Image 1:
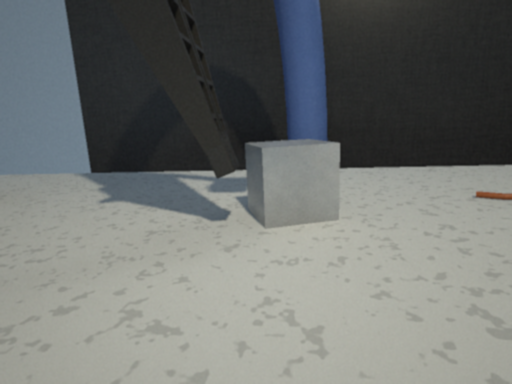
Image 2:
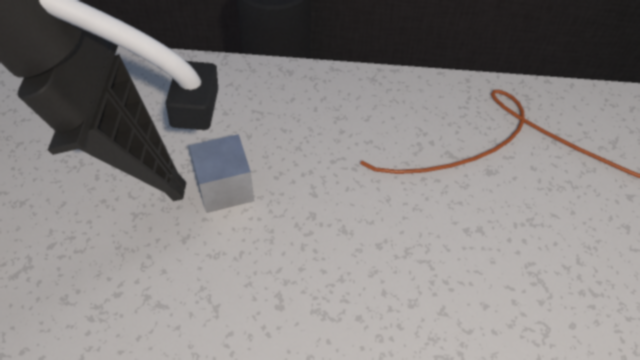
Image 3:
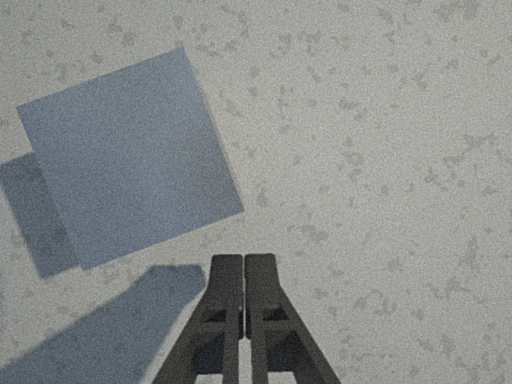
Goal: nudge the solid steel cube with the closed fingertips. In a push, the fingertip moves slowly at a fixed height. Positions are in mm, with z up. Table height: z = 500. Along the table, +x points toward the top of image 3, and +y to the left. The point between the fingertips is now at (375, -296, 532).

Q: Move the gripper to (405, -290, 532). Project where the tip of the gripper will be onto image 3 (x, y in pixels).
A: (222, 167)

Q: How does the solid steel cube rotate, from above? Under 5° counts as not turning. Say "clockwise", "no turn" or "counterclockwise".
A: counterclockwise
